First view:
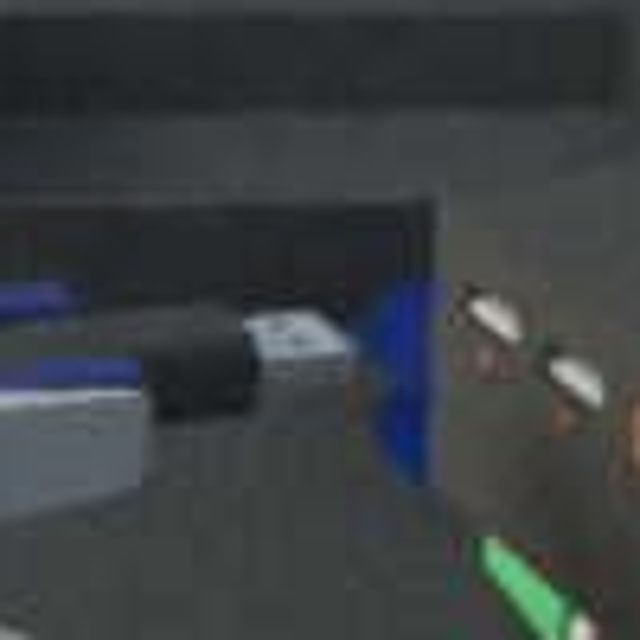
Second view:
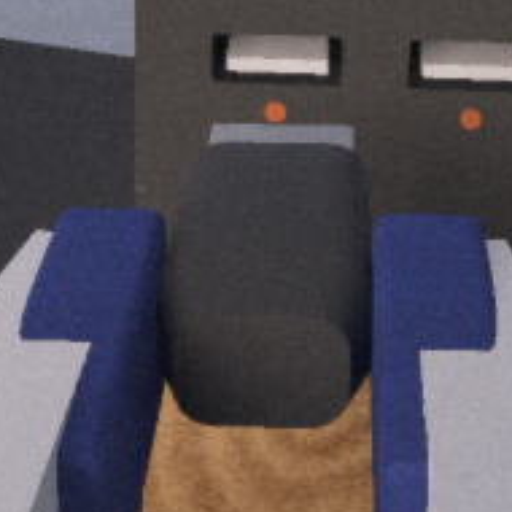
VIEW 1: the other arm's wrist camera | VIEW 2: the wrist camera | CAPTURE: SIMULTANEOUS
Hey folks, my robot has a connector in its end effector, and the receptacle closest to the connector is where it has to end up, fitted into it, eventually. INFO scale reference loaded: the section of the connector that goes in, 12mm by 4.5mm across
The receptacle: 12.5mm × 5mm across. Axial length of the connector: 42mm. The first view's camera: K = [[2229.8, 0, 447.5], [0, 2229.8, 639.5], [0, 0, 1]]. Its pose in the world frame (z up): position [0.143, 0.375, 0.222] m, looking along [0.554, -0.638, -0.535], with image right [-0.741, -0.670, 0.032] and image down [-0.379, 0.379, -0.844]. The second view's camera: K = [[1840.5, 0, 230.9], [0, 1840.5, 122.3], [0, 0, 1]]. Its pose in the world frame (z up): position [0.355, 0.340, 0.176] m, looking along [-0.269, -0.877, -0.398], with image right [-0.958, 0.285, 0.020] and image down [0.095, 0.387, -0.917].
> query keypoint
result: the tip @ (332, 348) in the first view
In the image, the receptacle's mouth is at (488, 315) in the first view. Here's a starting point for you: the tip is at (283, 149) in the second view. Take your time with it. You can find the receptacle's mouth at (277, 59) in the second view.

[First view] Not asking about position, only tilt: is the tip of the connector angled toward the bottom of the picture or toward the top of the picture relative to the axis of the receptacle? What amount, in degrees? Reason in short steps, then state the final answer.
Tip at (332, 348)
20 mm back along its center line: (171, 365)
If it were straight, that would be at (172, 380)
The difference has a component of 14.4 px toward the top of the picture
At about 9.0 px/mm, that's 14.4 / 9.0 = 1.6 mm
Its back end leans asin(1.6 / 20) = 5° that way, so its tip points toward the bottom of the picture
Answer: Down, 5°
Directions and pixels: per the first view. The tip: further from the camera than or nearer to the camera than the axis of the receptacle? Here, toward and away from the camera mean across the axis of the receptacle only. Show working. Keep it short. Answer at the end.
The first view: tip at (332, 348), receptacle at (488, 315)
The second view: tip at (283, 149), receptacle at (277, 59)
Let g be the gap along the axis, d the offset away from the first view's camera, and s the offset downward in the first view
s ≈ 0.1 mm
In the first view it looks 18.5 mm out along the axis: 0.88 g + 0.47 d = 18.5
In the second view it looks 0.9 mm across the axis (right is positive): -0.88 d + 0.48 s = 0.9
Solving: g = 21.5 mm, d = -1.0 mm
Answer: Nearer
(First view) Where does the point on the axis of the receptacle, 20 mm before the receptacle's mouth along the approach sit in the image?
(340, 345)
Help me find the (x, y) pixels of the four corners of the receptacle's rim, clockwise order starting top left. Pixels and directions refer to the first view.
(464, 277), (516, 316), (514, 355), (462, 315)
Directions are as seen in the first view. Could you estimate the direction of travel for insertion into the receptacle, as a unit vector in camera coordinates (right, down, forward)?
[0.87, -0.24, 0.42]
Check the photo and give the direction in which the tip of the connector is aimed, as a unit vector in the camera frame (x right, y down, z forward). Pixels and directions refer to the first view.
[0.88, -0.16, 0.45]
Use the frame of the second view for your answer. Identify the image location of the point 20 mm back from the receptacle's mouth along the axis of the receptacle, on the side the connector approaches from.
(272, 145)
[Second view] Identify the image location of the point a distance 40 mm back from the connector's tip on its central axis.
(262, 358)
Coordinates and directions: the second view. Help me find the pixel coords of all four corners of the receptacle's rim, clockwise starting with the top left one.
(212, 33), (344, 37), (341, 86), (211, 82)
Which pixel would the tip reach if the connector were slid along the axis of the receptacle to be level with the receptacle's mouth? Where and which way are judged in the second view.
(287, 56)
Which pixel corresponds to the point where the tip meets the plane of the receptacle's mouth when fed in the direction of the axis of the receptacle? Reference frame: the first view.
(492, 316)
